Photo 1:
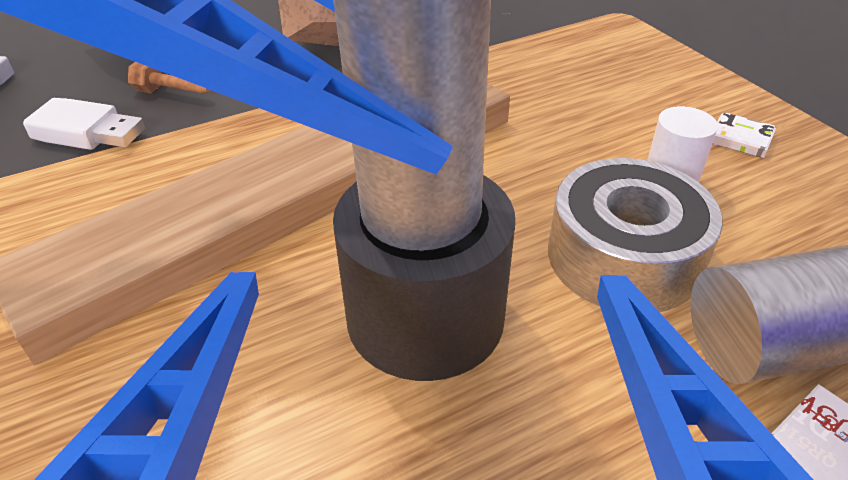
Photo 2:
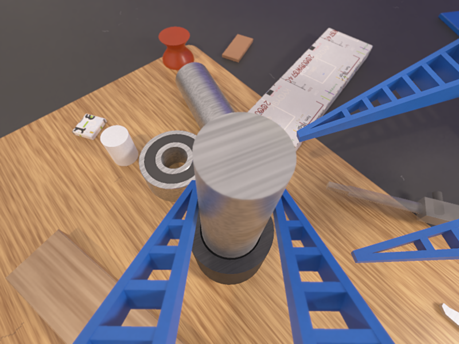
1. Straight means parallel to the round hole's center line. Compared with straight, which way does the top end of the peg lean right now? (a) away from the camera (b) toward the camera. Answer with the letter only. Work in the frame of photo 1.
b

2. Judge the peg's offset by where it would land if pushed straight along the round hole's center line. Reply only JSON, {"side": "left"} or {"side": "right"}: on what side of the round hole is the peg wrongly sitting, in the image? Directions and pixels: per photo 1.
{"side": "left"}

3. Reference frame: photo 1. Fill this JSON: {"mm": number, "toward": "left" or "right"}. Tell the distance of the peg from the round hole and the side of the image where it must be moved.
{"mm": 0.6, "toward": "right"}

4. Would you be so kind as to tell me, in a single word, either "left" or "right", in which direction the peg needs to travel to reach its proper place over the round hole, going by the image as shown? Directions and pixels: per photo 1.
right
